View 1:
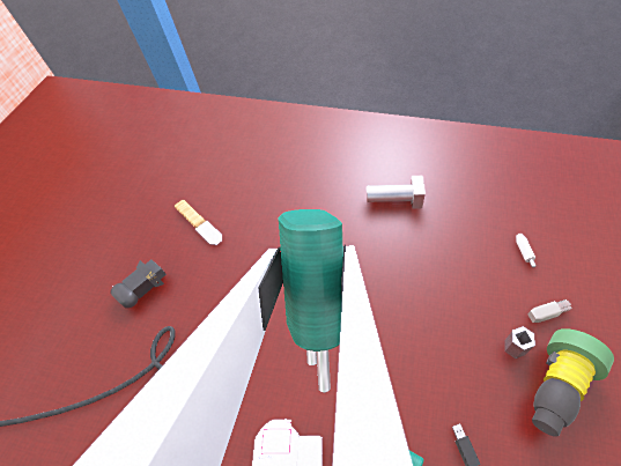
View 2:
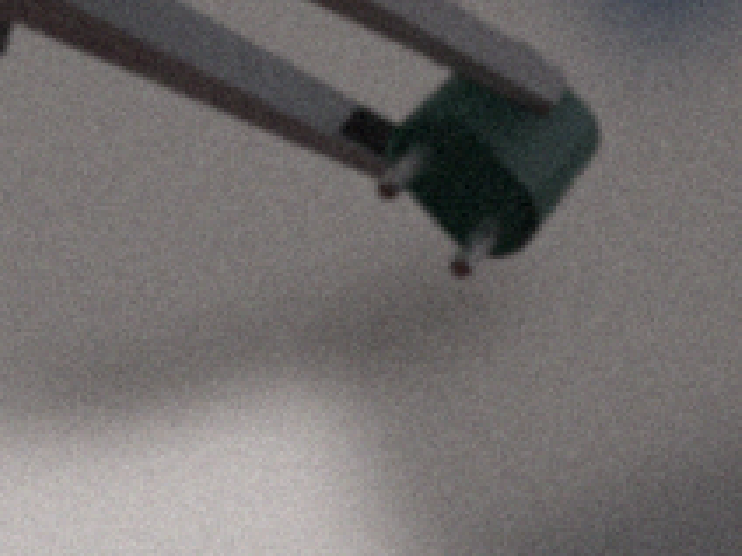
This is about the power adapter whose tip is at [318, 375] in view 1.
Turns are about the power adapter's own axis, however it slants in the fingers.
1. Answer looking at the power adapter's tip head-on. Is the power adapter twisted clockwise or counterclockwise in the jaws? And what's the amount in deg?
Clockwise, 18°
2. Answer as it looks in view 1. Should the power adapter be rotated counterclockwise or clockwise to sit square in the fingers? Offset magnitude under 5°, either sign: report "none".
Clockwise
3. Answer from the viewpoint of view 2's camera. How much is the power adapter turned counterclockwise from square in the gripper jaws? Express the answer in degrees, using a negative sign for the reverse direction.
-18
